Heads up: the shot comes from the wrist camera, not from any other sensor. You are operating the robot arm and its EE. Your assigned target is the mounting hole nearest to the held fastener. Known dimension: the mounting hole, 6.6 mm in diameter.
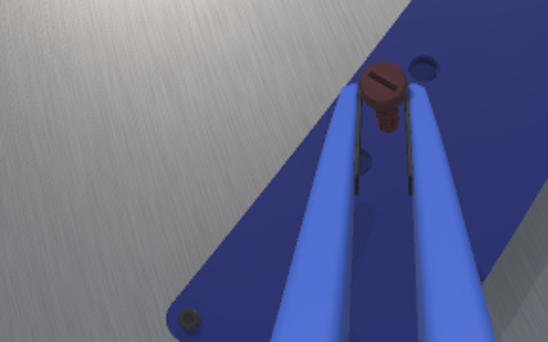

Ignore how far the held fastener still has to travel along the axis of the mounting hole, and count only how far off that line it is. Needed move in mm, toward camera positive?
6 mm
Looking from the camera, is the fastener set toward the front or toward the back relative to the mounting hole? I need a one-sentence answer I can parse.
It is set toward the back.
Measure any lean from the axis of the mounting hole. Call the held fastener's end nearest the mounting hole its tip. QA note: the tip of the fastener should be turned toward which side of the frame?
Left
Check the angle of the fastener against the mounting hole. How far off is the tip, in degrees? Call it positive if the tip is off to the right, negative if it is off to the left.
+3°
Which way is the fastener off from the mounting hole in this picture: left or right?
right
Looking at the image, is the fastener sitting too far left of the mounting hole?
No
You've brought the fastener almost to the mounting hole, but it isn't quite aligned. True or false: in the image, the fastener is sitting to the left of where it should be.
False
